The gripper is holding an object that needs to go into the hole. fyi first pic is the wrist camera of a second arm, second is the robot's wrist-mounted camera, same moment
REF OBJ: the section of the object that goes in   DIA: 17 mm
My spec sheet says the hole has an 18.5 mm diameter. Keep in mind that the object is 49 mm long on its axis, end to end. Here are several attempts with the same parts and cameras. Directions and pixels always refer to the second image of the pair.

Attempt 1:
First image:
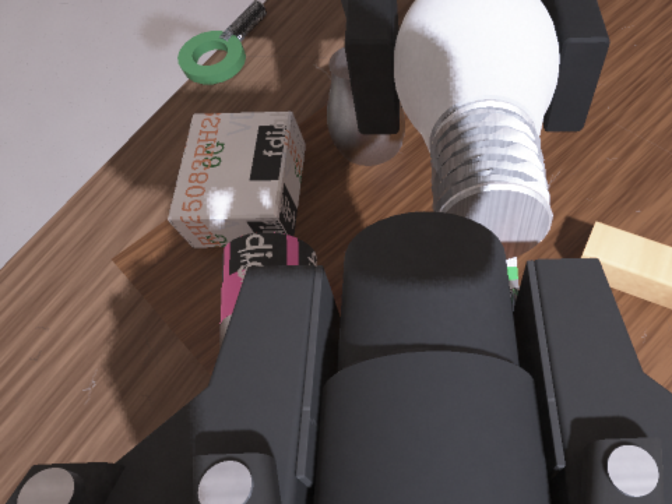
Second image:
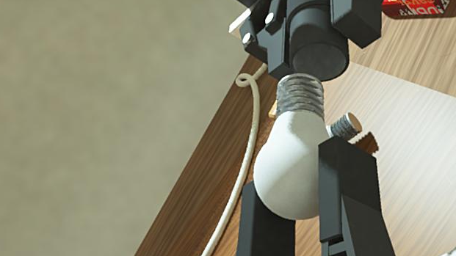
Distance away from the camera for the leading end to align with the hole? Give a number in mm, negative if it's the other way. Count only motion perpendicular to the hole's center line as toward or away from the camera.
-7
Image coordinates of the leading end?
[300, 87]
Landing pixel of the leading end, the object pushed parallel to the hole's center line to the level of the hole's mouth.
[300, 76]
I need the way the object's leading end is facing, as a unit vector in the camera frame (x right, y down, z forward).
[0.00, -0.82, 0.57]

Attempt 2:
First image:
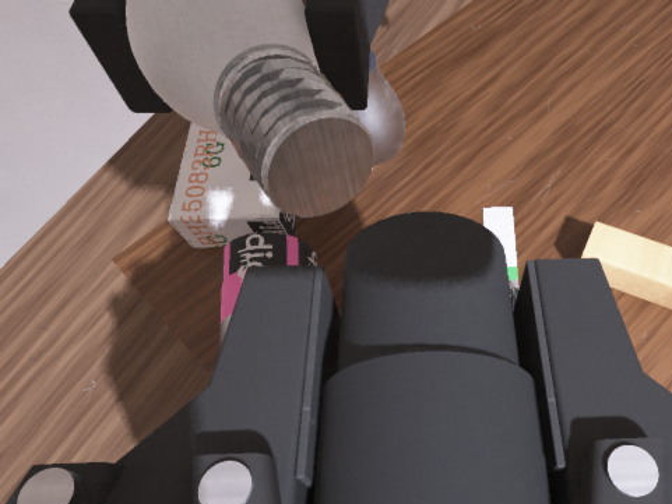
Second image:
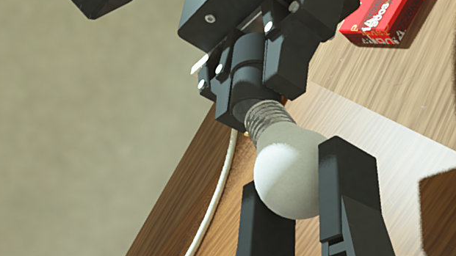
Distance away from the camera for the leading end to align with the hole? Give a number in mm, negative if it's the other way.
14
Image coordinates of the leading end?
[265, 118]
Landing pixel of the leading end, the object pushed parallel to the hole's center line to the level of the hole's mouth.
[267, 93]
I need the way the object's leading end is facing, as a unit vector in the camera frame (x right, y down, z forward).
[-0.38, -0.51, 0.77]

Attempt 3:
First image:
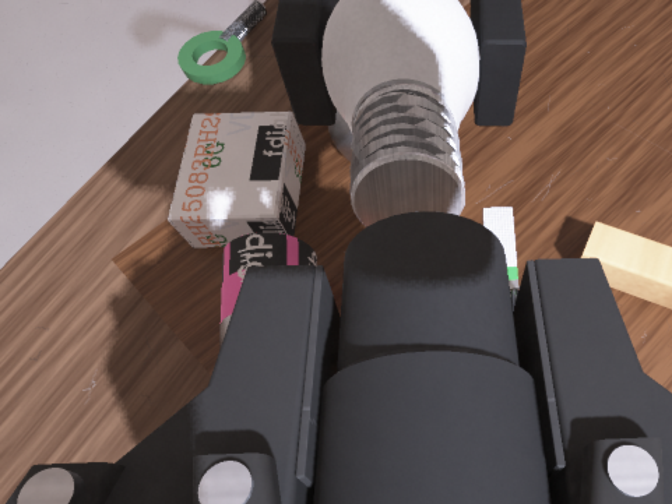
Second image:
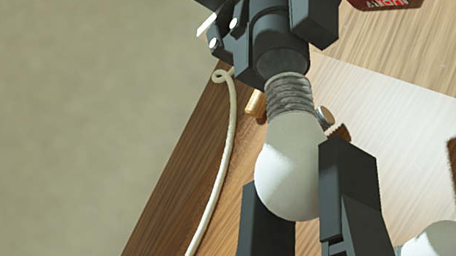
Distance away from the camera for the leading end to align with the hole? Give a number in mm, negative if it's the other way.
1
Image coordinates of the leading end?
[287, 86]
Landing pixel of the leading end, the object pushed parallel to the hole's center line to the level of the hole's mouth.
[286, 63]
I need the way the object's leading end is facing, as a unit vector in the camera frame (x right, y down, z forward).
[-0.14, -0.85, 0.51]

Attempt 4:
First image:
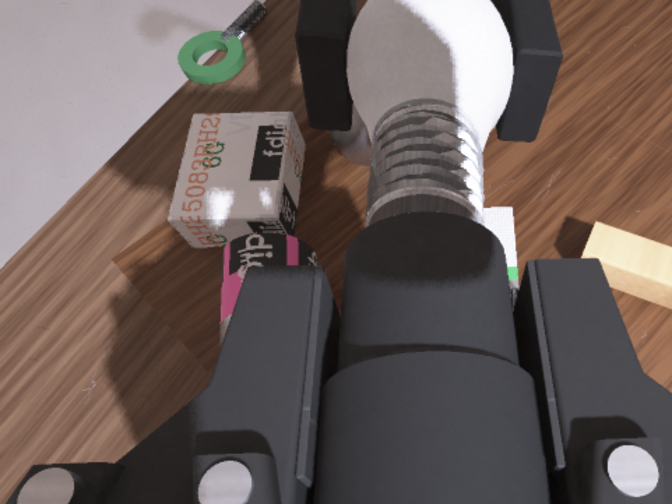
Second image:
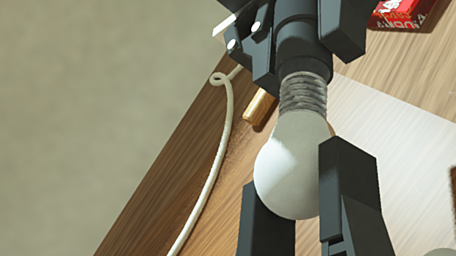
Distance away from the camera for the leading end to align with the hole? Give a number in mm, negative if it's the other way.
0
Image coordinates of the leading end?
[304, 85]
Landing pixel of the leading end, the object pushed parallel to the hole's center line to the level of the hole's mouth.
[304, 75]
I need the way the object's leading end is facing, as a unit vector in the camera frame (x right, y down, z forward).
[0.04, -0.84, 0.54]

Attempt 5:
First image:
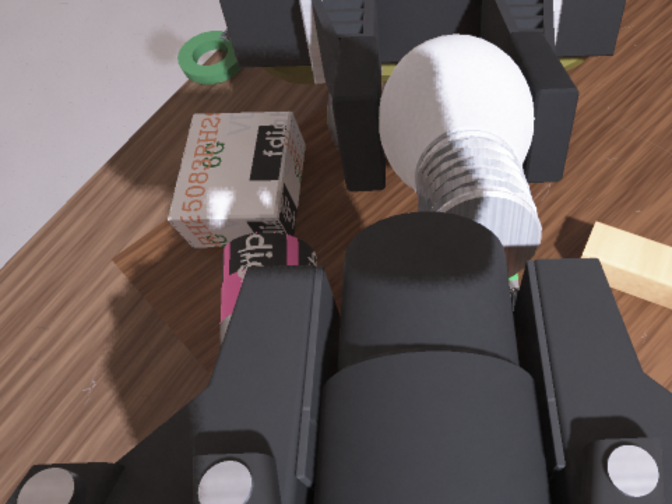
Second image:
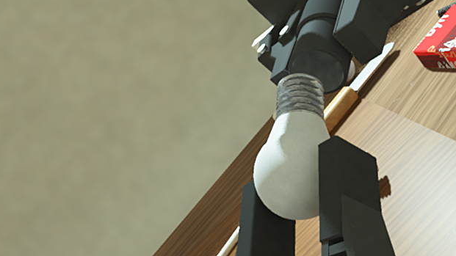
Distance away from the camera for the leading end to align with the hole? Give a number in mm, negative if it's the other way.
-7
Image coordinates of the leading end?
[300, 87]
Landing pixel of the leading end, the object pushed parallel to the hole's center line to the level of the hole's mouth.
[302, 82]
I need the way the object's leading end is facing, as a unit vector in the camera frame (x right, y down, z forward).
[0.00, -0.82, 0.57]
